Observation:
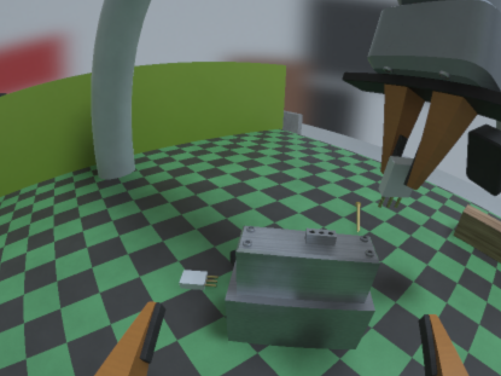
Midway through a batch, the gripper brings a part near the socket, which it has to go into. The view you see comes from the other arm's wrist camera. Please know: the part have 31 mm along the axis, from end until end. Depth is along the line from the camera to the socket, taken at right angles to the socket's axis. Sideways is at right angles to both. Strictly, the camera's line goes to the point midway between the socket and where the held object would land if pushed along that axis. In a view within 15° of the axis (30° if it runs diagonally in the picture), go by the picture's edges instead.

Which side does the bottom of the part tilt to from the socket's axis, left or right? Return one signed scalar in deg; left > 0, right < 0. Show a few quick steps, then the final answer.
Bottom at [387, 206]
30 mm back along its center line: [406, 161]
If it were straight, that would be at [401, 153]
The difference has a component of 5.1 px right
At about 1.99 px/mm, that's 5.1 / 1.99 = 2.6 mm
Its tail end leans asin(2.6 / 30) = 5° that way, so its bottom points left
Final answer: 5
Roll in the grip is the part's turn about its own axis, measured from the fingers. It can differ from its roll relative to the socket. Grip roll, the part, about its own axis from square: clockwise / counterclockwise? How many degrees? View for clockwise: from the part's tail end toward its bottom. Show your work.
Across its bottom, its midline runs from [378, 206] to [397, 206]
Square in the fingers, that would run from [379, 209] to [395, 204]
So it's rolled about 20° clockwise
Final answer: clockwise, 20 degrees
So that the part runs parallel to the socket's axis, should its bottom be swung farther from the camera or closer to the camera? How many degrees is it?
closer, 17 degrees
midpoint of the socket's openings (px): [321, 232]
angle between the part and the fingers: 31 degrees
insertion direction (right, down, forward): [-0.03, 0.84, 0.54]
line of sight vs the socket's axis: 58 degrees
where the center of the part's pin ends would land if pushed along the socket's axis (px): [379, 234]
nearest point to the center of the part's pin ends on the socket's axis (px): [326, 202]
